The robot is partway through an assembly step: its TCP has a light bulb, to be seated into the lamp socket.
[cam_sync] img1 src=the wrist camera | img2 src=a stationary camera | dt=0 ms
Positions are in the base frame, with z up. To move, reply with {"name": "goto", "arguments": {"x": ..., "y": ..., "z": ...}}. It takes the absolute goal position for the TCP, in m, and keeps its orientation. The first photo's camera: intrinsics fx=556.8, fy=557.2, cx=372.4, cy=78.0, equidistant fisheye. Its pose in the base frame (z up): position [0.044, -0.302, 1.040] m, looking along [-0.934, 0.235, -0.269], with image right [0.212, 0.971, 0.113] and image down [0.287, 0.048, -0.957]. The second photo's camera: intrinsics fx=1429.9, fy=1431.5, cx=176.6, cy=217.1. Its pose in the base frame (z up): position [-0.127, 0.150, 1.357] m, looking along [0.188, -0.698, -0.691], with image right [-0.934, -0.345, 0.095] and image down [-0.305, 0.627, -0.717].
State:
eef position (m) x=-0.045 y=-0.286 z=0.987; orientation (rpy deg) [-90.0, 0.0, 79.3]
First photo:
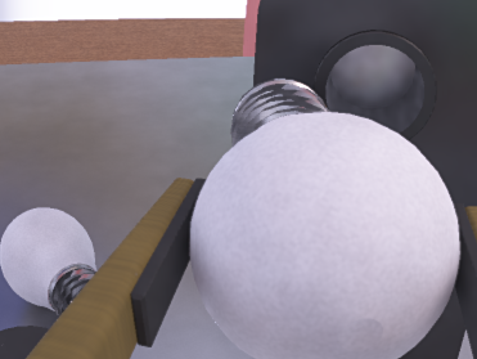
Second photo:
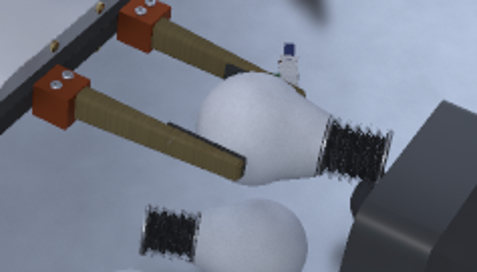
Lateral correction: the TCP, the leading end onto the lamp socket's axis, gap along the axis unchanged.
{"name": "goto", "arguments": {"x": -0.040, "y": -0.262, "z": 0.994}}
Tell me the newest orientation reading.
[-90.0, 0.0, 79.3]
